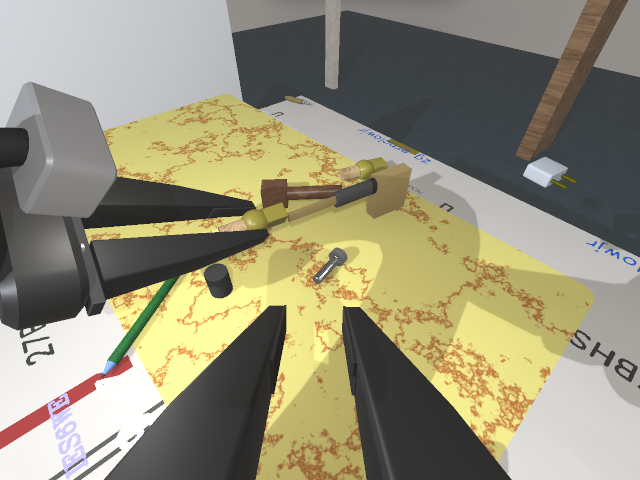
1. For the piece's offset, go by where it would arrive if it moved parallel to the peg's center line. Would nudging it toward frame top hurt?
Yes
